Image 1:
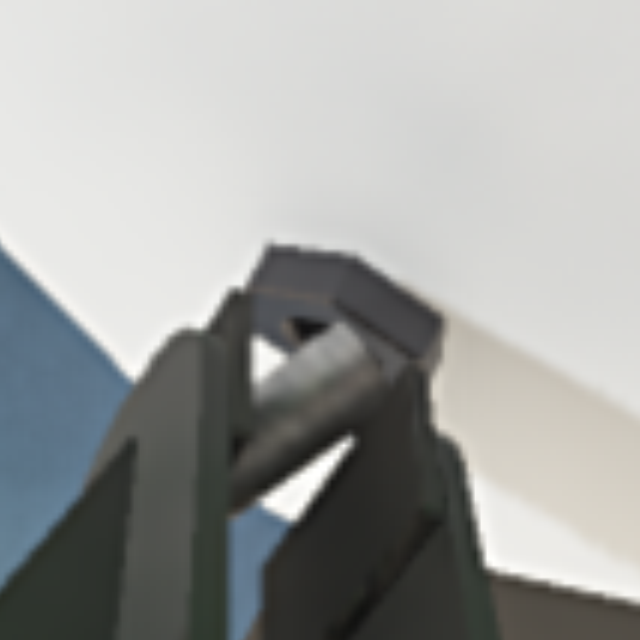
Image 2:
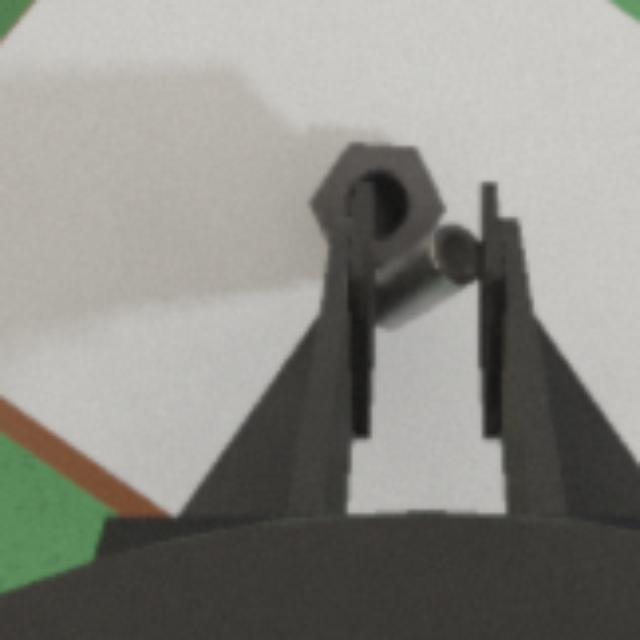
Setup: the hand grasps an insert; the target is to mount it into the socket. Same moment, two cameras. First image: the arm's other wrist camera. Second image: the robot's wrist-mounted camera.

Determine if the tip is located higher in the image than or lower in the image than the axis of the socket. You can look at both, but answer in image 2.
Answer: Lower

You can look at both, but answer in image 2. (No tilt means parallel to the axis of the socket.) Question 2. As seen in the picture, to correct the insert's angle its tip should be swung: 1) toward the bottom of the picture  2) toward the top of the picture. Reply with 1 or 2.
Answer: 2

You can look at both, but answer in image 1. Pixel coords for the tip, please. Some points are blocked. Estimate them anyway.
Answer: (368, 363)

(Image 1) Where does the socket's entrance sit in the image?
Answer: (332, 349)

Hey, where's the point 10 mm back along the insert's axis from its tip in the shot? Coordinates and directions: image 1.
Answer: (253, 444)

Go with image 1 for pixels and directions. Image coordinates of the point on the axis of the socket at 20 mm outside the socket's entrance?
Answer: (214, 571)

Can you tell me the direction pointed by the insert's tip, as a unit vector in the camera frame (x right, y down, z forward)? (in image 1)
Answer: [0.82, -0.54, 0.20]

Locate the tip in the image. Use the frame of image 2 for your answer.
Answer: (386, 301)

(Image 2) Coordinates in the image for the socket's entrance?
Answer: (380, 204)

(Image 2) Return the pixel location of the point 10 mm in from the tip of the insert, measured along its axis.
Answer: (431, 271)

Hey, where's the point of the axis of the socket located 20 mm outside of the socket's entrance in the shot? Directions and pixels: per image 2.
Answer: (404, 187)

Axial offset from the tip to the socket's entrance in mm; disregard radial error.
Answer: 4.1 mm

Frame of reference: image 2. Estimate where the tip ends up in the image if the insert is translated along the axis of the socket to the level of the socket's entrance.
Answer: (381, 301)

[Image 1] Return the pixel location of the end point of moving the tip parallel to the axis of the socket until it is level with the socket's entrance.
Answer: (392, 316)

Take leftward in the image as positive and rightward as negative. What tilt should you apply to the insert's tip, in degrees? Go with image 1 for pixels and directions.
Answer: 27°

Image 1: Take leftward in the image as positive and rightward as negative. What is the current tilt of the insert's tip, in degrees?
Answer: -27°
